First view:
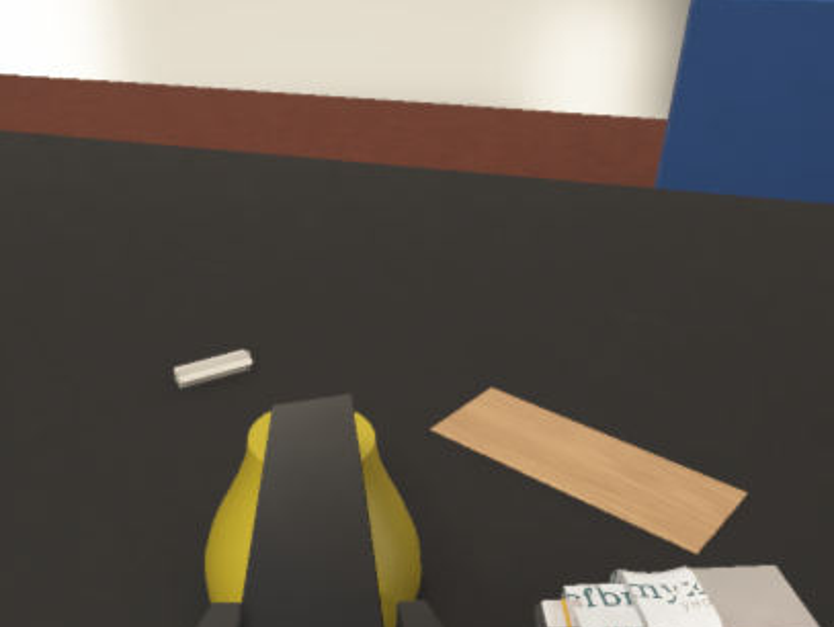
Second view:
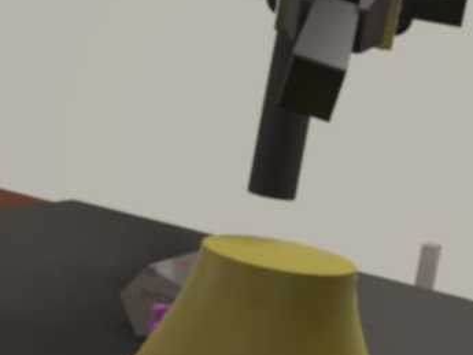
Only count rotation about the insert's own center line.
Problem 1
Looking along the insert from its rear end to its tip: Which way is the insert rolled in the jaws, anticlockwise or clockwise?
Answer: Anticlockwise
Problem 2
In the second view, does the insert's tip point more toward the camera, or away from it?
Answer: Toward
